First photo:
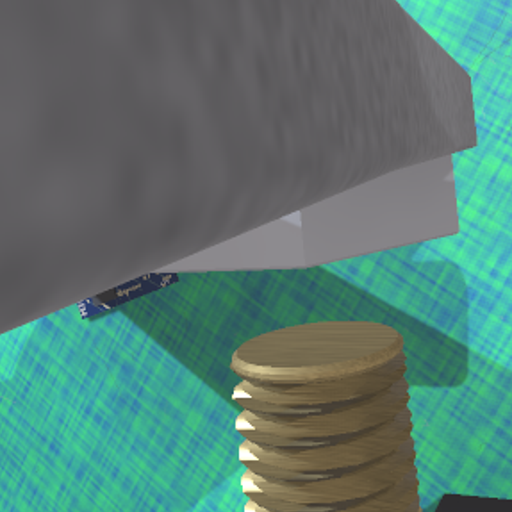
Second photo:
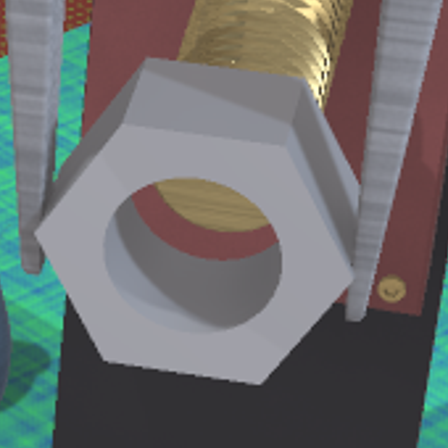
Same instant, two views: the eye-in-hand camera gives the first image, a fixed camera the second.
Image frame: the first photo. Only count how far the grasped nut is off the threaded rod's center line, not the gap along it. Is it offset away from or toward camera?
Toward
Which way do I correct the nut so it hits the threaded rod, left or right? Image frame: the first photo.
right
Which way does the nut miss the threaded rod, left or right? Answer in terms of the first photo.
left
